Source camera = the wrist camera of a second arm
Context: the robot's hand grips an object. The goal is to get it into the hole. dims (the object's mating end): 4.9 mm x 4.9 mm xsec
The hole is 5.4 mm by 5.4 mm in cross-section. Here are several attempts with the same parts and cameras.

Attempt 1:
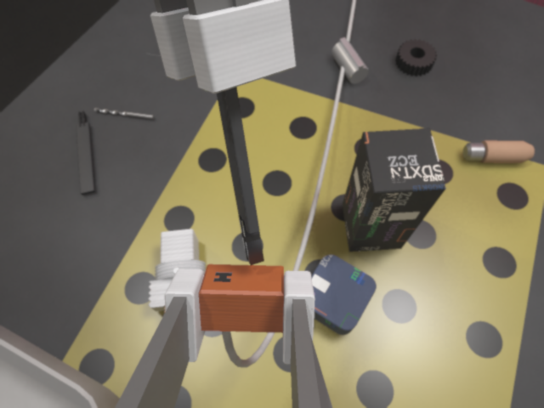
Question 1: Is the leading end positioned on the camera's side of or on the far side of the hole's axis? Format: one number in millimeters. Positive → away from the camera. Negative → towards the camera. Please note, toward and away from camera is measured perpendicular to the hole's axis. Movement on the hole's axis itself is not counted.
0.2
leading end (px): (255, 260)

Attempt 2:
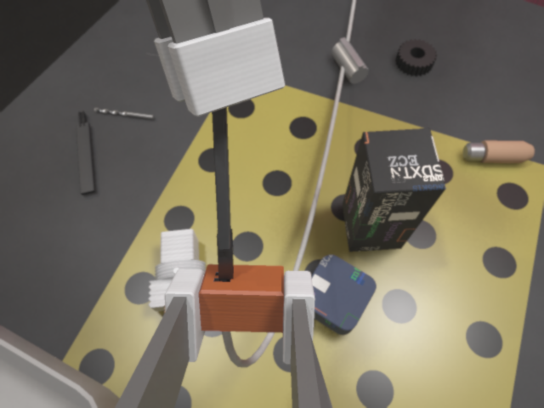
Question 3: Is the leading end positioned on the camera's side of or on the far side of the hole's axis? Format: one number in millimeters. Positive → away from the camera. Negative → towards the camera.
0.5
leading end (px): (226, 275)
